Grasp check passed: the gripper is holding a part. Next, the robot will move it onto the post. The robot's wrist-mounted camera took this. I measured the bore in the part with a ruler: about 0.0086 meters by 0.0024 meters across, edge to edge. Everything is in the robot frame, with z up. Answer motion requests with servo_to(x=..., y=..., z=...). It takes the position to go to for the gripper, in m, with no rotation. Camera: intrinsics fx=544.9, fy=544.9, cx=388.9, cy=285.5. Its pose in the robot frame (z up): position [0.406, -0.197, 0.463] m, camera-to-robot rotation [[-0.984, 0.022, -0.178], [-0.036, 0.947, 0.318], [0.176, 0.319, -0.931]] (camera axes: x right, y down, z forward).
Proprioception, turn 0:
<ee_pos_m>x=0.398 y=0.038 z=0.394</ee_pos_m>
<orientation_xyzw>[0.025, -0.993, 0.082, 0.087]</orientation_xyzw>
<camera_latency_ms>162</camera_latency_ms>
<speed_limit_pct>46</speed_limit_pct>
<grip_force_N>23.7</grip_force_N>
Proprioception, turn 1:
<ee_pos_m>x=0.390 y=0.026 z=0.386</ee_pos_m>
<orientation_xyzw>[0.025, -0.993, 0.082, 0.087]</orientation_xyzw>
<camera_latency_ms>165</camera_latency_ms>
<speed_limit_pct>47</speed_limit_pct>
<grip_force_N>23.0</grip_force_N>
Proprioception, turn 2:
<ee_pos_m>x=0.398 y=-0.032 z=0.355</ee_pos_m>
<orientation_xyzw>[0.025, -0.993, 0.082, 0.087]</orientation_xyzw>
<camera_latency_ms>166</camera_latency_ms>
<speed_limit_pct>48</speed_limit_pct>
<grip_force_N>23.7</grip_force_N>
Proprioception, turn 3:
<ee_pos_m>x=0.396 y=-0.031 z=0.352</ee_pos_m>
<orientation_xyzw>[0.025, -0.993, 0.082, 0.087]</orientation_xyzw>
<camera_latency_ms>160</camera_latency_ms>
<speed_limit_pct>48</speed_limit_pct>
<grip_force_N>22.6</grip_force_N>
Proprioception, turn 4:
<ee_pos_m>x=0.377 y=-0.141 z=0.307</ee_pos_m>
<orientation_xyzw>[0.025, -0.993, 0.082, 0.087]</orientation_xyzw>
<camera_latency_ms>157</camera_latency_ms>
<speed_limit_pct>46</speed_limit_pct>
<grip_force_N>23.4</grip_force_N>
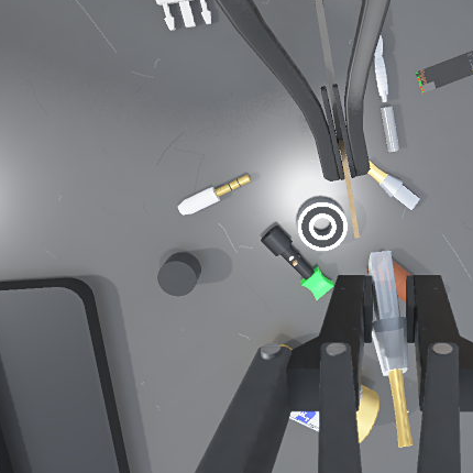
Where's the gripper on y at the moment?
-0.141 m

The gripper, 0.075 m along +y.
servo_to(x=0.377, y=-0.066, z=0.307)
